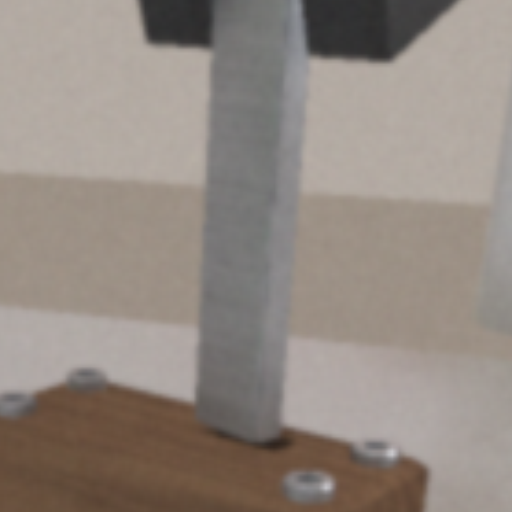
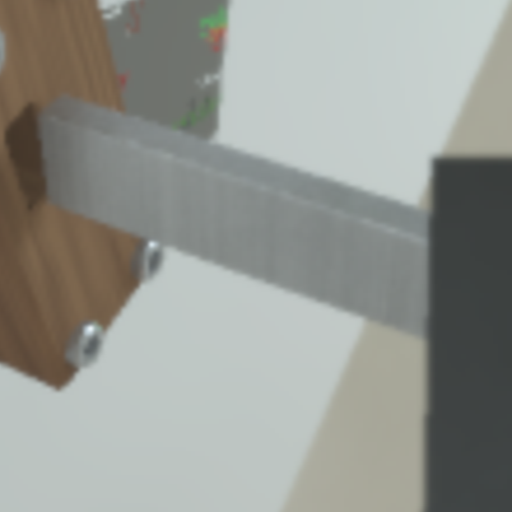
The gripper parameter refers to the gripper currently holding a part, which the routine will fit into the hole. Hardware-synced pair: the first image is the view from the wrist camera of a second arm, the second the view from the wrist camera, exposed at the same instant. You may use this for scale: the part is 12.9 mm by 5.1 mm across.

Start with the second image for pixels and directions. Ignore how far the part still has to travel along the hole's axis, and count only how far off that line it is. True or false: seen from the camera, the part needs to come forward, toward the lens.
True
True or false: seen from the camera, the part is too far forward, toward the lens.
False
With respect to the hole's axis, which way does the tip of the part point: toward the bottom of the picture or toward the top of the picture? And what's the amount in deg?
0.0 degrees
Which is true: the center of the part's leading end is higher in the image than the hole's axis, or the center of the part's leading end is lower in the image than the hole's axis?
Higher
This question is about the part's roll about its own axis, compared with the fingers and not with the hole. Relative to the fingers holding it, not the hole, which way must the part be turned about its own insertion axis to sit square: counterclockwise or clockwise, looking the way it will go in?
Counterclockwise
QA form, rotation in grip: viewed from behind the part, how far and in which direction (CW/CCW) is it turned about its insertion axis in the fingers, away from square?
12.6° CW
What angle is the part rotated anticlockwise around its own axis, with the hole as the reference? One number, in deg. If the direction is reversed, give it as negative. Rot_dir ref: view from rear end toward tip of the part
-12.7
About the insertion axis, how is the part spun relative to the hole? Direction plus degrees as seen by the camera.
CW 12.7°
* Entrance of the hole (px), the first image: [246, 435]
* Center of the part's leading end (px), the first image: [236, 427]
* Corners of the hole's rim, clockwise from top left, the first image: [197, 430], [219, 421], [296, 441], [275, 450]
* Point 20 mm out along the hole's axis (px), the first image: [255, 291]
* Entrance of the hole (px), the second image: [32, 159]
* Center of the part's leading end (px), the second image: [56, 150]
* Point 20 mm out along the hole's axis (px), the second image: [175, 209]
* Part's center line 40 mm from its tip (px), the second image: [366, 256]
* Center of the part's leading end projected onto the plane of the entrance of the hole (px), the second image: [45, 146]
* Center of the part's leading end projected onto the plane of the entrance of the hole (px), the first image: [235, 439]
